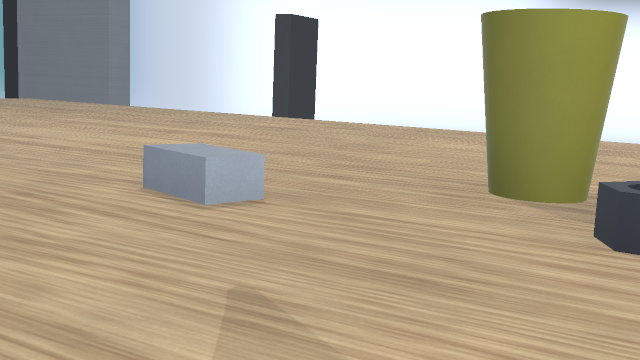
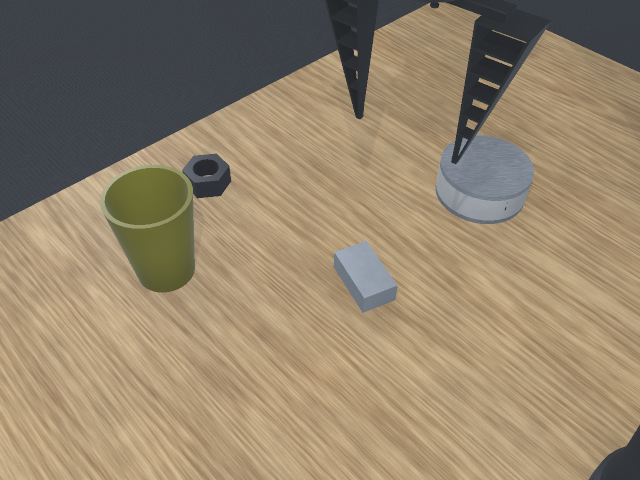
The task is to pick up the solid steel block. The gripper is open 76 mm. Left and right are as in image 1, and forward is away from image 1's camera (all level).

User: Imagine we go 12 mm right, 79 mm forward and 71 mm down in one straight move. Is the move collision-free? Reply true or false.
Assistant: true
